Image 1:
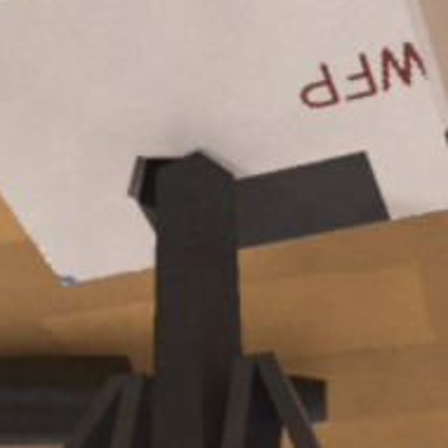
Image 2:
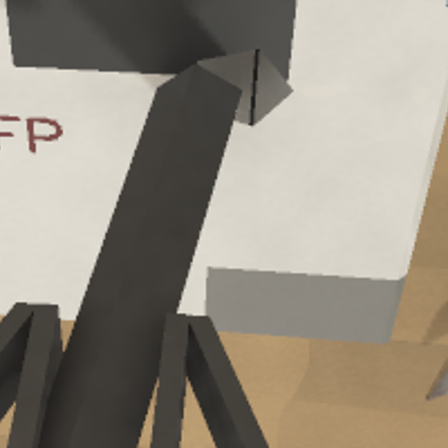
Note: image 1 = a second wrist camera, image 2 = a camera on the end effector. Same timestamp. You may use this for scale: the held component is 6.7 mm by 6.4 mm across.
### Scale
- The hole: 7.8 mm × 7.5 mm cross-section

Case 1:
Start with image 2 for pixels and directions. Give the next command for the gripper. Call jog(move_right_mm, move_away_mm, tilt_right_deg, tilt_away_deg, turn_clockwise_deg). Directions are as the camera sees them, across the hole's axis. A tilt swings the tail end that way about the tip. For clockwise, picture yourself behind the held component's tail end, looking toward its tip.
jog(2.8, -0.6, 8, 0, 27)
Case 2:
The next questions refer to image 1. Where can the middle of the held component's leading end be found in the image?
(194, 179)
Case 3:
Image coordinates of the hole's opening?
(168, 185)
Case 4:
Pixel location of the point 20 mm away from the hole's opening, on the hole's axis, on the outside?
(133, 365)
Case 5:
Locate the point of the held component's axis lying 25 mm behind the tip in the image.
(197, 407)
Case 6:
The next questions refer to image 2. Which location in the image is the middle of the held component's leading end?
(202, 96)
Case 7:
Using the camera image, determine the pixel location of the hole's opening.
(239, 88)
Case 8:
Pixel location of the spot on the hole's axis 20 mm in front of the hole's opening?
(221, 292)
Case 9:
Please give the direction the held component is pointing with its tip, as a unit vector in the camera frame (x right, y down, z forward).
[0.26, -0.80, 0.55]
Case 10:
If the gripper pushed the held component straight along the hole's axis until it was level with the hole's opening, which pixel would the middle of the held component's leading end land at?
(202, 91)
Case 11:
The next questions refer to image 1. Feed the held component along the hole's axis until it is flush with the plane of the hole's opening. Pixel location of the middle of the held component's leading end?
(195, 174)
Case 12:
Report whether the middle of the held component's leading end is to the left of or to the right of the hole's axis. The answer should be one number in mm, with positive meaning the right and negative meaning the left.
+2
